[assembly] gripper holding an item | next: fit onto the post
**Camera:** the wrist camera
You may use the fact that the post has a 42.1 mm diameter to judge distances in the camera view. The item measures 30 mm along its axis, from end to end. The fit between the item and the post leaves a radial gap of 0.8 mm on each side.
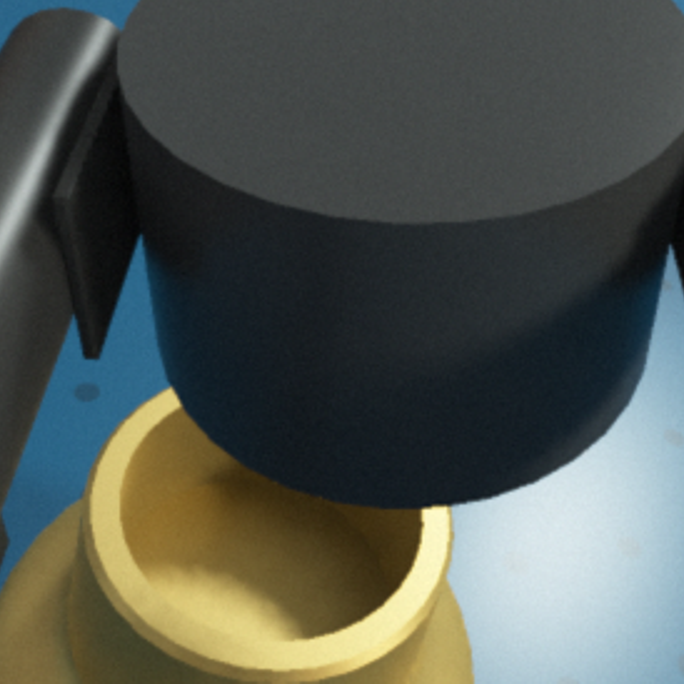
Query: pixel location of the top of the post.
(276, 498)

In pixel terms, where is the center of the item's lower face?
(406, 297)

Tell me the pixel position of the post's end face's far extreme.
(314, 375)

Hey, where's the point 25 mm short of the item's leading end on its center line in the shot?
(412, 81)

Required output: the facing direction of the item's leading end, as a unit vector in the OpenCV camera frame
[-0.04, 0.83, 0.55]

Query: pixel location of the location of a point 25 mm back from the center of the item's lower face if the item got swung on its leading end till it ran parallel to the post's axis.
(471, 75)

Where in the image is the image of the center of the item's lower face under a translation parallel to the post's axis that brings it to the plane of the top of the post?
(334, 540)

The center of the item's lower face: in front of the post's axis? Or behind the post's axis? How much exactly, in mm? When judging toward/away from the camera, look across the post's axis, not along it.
in front, 3.5 mm

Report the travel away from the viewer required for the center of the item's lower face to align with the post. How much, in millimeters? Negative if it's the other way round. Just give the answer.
+3.5

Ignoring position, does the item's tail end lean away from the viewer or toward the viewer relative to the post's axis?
toward

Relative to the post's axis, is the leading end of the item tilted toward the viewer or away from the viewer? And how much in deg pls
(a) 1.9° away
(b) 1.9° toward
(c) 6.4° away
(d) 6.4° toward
c

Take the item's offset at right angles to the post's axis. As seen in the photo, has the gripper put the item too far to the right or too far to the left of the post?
It has put it too far to the right.

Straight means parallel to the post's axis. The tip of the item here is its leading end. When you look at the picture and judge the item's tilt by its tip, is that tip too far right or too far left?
The tip is too far right.
